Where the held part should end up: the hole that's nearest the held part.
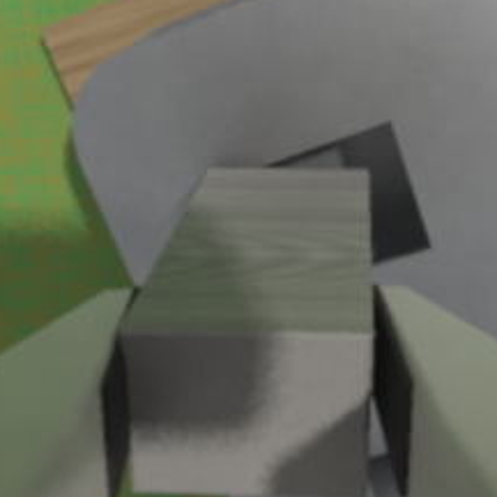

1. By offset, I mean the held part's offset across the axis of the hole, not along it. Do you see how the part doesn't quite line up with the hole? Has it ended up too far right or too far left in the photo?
It's ended up too far left.

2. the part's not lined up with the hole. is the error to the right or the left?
to the left

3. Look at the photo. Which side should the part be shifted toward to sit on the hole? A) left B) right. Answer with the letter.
B

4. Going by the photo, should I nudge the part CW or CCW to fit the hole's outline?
Nudge it 20° CCW.

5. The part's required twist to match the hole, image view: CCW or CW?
CCW

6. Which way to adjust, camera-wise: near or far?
Near.
